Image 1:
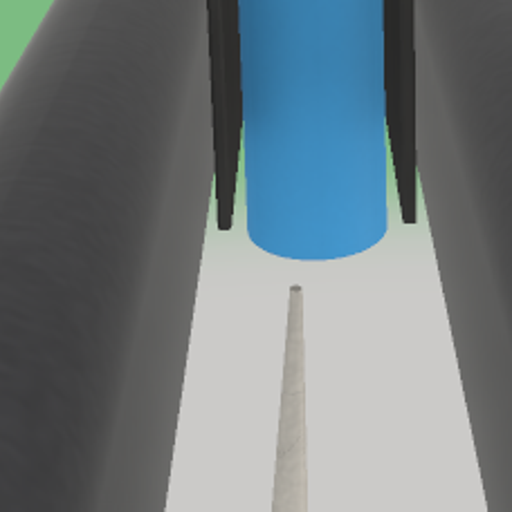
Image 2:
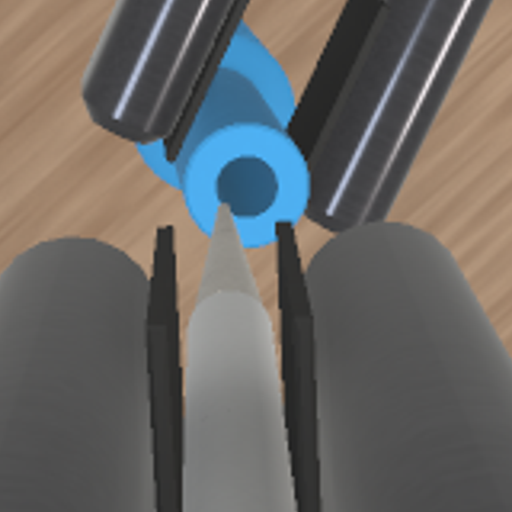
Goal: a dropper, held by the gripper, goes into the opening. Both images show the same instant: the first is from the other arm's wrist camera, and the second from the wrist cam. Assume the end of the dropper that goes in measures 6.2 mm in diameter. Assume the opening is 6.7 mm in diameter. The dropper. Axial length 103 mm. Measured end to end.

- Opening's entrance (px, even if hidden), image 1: [317, 231]
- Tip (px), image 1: [296, 288]
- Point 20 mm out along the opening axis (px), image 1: [322, 417]
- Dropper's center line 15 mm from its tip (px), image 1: [292, 422]
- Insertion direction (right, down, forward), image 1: [-0.02, -0.98, -0.19]
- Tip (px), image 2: [223, 209]
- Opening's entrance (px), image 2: [246, 187]
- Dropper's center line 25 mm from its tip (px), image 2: [226, 262]
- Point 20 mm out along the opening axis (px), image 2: [264, 224]
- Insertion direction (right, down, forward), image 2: [-0.12, -0.21, 0.97]
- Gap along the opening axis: 7.0 mm
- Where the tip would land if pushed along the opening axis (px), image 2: [219, 196]
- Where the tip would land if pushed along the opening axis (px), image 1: [294, 223]

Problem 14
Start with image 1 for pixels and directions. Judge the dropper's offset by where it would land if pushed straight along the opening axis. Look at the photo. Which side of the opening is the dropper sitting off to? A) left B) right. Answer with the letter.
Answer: A

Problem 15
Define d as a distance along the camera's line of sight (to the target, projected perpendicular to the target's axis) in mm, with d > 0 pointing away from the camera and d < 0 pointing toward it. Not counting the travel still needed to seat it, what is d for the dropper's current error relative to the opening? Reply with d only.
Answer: 2.2

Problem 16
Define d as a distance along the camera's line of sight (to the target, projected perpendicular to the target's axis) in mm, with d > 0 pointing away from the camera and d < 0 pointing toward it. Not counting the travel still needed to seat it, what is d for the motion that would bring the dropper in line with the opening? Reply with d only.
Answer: -2.2

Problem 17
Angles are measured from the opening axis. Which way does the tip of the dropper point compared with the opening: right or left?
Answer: Right

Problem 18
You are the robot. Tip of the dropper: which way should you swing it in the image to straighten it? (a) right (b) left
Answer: b
